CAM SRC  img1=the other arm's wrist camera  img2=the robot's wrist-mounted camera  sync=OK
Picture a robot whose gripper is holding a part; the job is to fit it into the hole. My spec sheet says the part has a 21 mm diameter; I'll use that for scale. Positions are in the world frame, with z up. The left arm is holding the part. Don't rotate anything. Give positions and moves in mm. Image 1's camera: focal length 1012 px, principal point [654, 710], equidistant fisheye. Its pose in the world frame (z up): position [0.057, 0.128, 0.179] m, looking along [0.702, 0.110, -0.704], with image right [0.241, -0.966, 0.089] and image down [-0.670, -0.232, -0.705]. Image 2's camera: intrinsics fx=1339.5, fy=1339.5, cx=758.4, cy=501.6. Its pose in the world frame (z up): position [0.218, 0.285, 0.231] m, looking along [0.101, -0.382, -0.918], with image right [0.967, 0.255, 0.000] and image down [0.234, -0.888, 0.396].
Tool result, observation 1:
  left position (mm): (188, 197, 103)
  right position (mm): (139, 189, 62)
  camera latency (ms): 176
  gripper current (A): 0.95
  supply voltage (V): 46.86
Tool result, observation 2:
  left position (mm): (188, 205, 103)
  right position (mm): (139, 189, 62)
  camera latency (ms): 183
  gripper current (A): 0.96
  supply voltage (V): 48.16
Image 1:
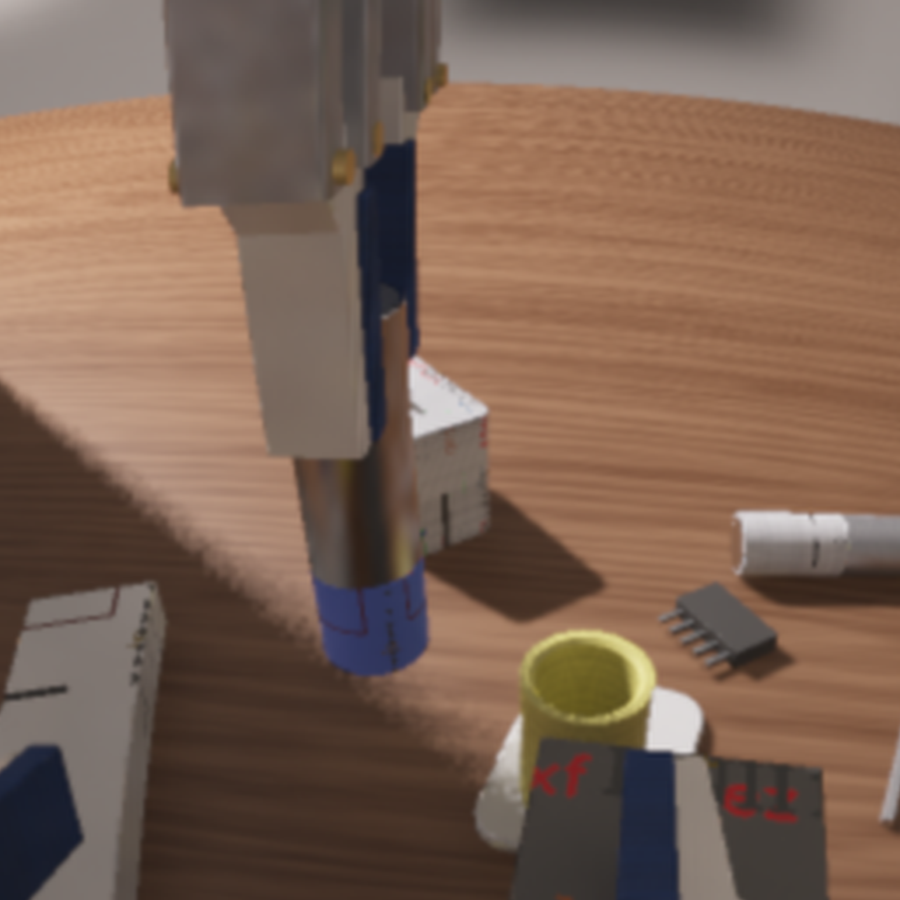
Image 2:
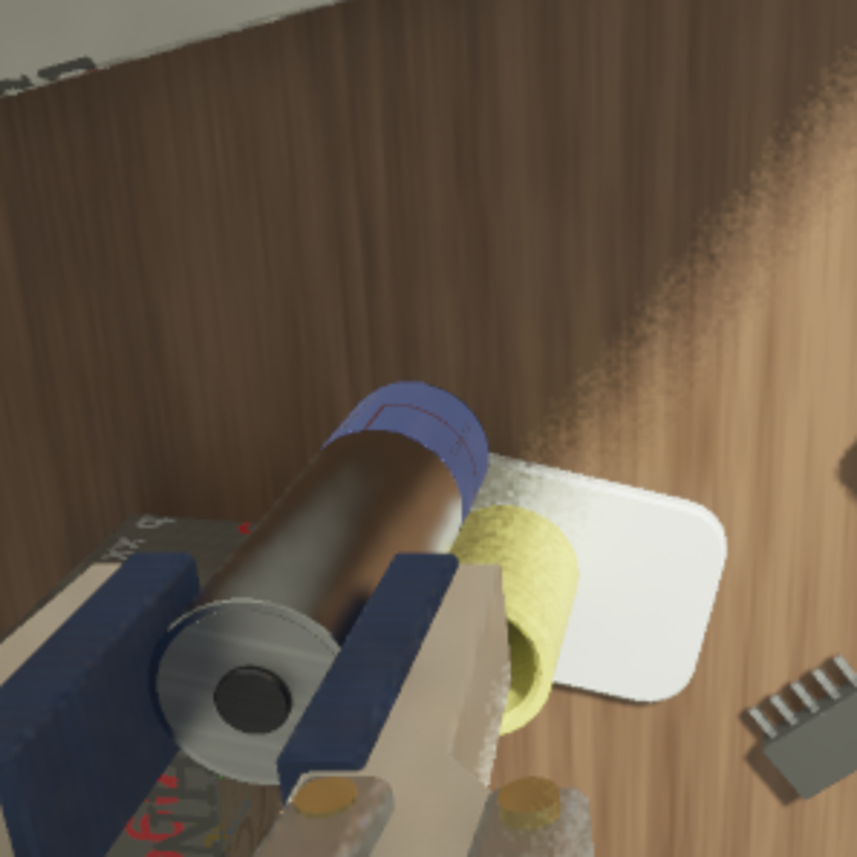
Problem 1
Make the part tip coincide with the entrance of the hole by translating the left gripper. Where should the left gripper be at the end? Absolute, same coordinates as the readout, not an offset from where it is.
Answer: (201, 165, 95)
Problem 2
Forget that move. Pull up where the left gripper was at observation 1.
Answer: (188, 197, 103)
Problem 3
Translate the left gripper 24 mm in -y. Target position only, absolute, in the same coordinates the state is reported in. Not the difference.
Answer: (188, 181, 103)
